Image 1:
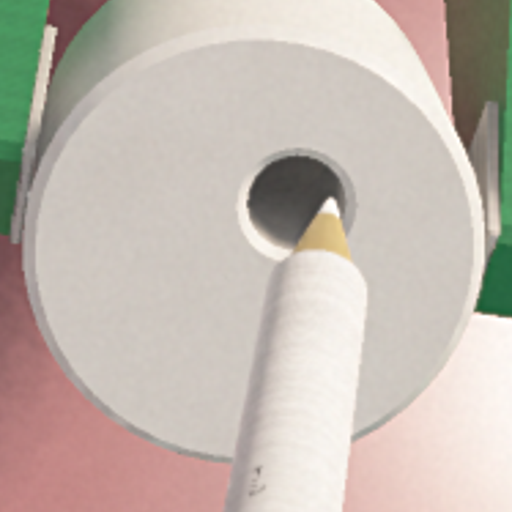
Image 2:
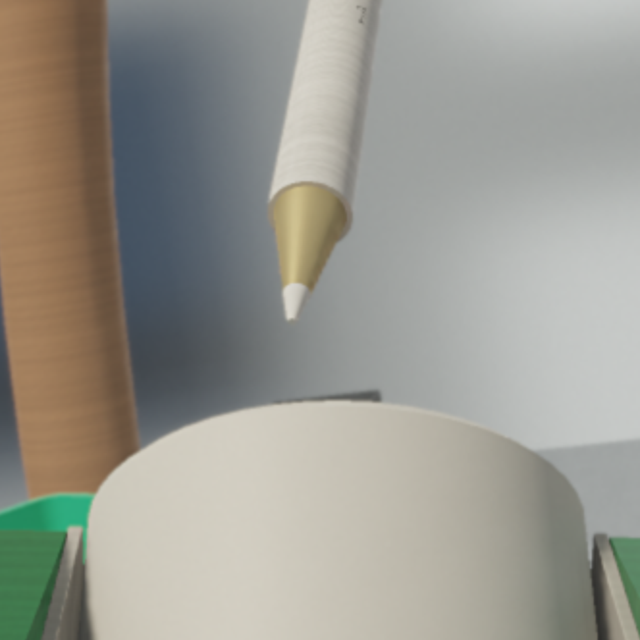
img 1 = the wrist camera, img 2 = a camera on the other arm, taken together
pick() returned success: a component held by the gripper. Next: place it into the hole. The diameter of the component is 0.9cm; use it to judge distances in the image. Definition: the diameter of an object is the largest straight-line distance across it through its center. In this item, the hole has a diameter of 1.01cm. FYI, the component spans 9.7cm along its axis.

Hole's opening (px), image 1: (297, 206)
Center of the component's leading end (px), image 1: (330, 202)
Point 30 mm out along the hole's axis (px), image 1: (317, 301)
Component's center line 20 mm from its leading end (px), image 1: (313, 313)
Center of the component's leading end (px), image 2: (292, 321)
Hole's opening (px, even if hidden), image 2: (302, 493)
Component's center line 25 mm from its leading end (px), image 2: (318, 168)
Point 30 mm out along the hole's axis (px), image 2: (304, 238)
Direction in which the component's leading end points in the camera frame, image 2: [-0.12, 0.62, -0.78]
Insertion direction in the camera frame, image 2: [-0.01, 0.79, -0.61]
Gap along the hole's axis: 15.8 mm
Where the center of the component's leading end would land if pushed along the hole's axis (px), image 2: (290, 465)
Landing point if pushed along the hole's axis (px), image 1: (318, 158)
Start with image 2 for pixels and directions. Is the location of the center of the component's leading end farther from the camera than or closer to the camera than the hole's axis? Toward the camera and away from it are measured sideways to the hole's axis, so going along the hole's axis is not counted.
Closer
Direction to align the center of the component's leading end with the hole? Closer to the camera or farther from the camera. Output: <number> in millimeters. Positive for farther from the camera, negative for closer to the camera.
5.3
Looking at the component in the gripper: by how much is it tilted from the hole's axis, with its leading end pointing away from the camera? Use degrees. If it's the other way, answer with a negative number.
-14
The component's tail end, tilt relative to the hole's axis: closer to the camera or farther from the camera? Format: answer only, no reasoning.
Farther
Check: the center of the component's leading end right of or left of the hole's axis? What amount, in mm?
1.2 mm left
